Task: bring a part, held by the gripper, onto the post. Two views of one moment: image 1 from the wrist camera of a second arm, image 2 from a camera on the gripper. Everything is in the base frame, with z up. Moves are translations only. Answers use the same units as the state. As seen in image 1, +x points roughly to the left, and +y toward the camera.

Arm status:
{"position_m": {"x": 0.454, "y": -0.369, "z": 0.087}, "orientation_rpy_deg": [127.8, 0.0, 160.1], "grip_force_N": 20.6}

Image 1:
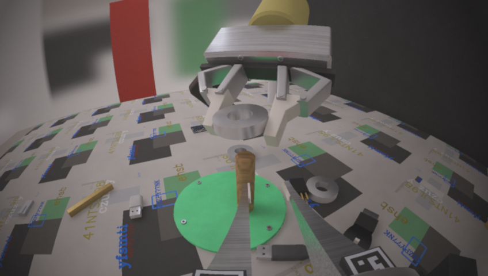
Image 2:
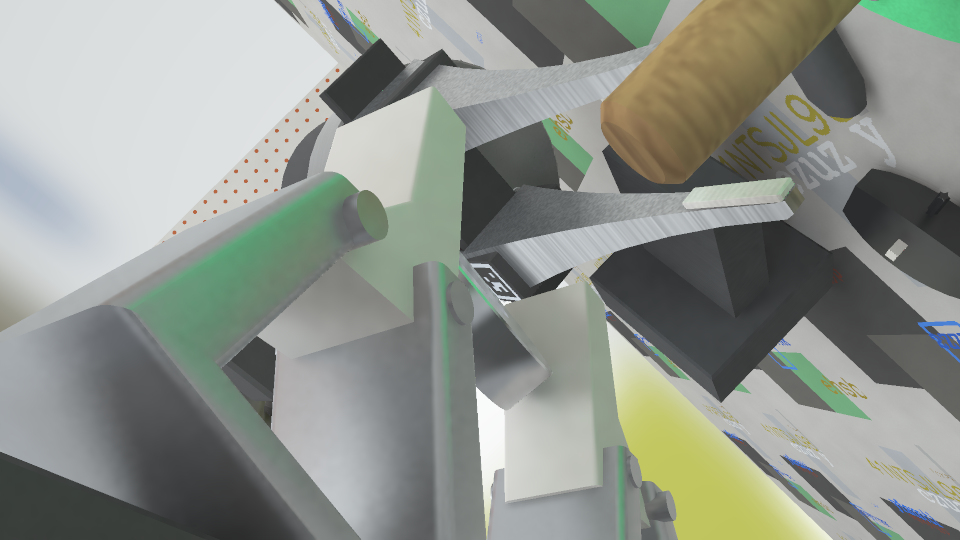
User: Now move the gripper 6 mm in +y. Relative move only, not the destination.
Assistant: {"x": 0.000, "y": 0.006, "z": 0.000}
